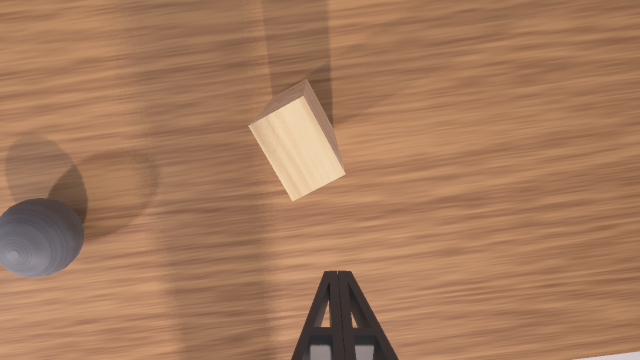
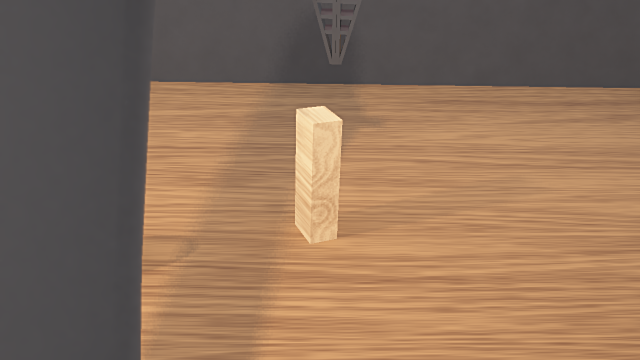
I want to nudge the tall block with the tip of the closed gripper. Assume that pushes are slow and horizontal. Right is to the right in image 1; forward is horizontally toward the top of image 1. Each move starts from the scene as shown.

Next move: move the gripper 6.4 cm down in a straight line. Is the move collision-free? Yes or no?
Yes

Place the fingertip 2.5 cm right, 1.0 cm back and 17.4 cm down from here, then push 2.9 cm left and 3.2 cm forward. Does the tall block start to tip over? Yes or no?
No

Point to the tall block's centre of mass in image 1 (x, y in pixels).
(301, 127)

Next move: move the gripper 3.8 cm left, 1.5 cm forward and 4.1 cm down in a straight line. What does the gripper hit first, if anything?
Nothing
